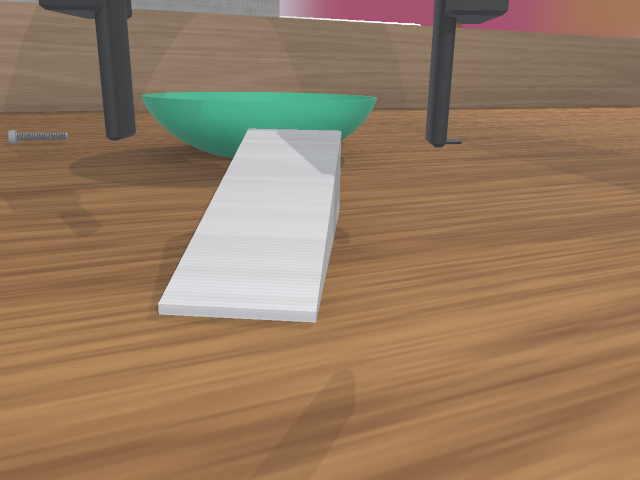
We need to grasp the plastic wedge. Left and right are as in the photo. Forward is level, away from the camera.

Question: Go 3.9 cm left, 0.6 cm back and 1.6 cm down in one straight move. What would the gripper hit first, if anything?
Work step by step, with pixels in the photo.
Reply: Path of the gripper's tip: [276, 141] to [139, 199]
Height above the table: 4.2 cm to 2.6 cm
Nothing is in the way.
Answer: Nothing
